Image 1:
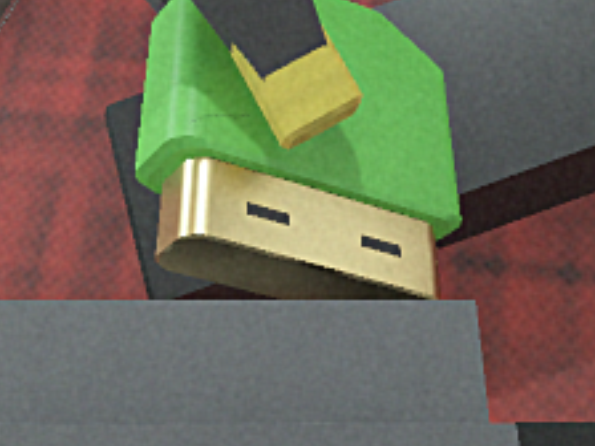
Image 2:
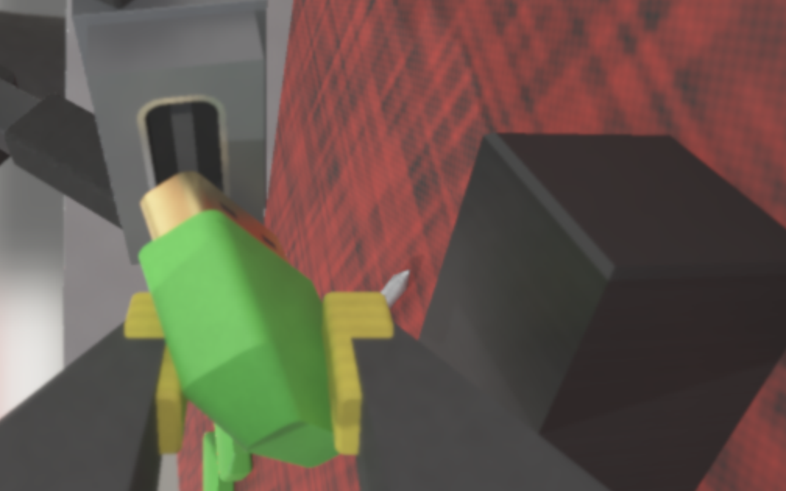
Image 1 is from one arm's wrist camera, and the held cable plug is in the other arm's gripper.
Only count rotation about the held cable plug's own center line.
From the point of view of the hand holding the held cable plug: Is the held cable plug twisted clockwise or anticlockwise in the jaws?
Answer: Anticlockwise
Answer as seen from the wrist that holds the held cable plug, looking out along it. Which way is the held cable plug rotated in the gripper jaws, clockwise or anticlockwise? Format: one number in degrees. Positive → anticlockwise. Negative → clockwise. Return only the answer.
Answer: +27
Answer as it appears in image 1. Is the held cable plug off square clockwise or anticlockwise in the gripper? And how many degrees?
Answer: Clockwise, 27°
